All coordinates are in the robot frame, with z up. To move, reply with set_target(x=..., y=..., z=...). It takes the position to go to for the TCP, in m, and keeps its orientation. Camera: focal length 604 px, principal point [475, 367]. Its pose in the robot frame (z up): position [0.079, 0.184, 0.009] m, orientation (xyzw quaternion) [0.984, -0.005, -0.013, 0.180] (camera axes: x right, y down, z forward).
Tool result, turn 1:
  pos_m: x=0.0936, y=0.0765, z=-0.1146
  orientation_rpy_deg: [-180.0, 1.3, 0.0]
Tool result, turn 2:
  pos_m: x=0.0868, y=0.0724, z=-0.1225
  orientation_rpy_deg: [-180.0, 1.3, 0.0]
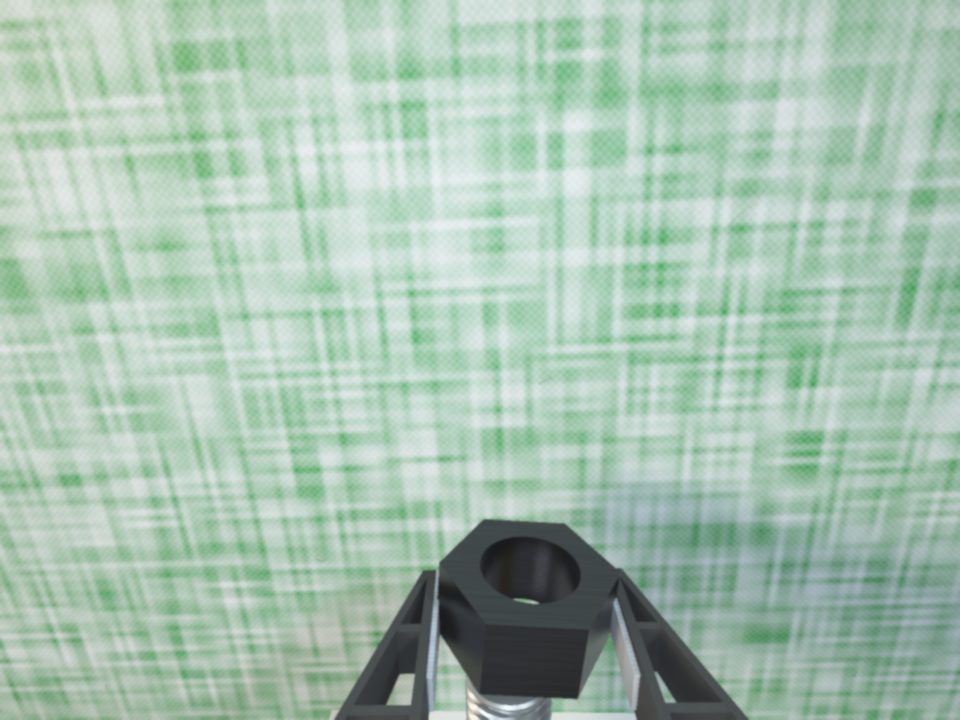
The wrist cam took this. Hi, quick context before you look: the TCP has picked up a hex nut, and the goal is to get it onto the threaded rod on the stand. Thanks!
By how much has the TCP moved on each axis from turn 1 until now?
x=-0.0068, y=-0.0041, z=-0.0079
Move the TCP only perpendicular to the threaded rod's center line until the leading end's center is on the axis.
set_target(x=0.0834, y=0.0724, z=-0.1245)
